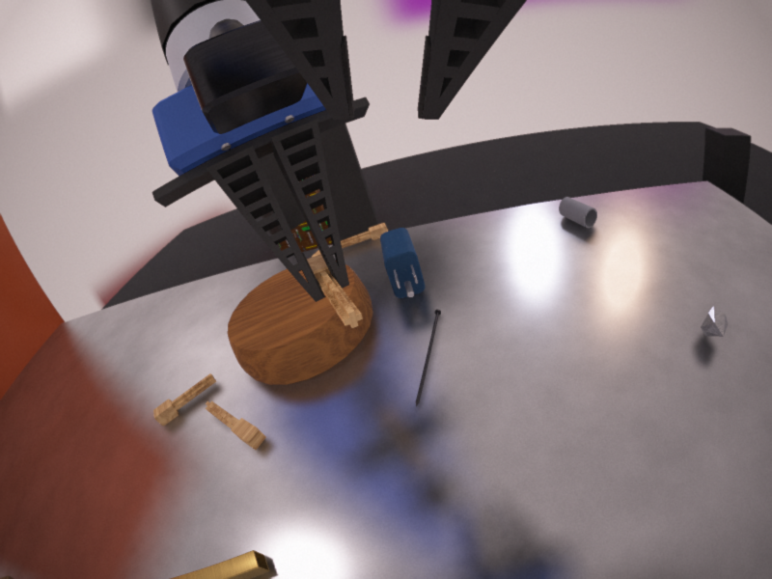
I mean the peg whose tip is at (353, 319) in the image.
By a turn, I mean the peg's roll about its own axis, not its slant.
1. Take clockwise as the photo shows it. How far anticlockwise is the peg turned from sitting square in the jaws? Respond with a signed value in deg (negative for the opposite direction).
-7.7
